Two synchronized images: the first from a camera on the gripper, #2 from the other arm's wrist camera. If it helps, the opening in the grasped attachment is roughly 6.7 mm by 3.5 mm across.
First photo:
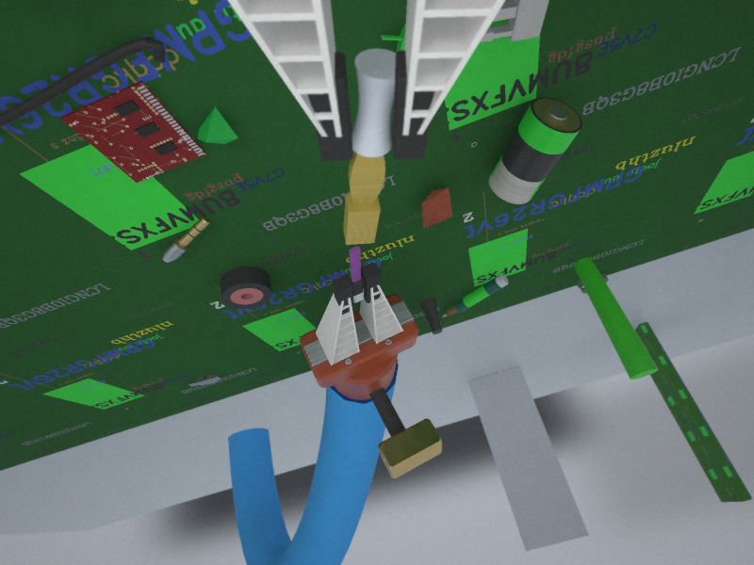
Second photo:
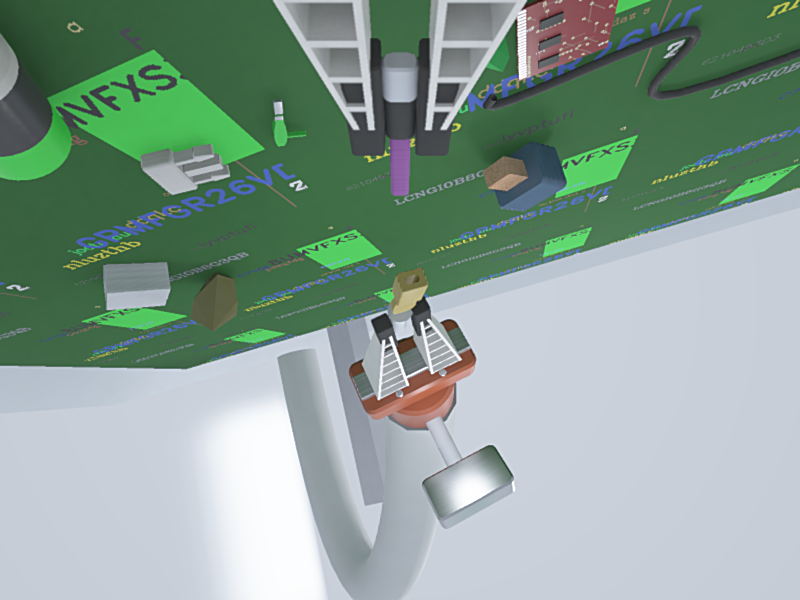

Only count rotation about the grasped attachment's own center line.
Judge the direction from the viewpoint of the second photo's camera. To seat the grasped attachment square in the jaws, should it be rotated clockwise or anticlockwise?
anticlockwise

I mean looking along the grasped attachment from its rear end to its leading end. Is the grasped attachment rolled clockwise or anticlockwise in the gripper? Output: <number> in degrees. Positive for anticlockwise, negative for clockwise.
+8
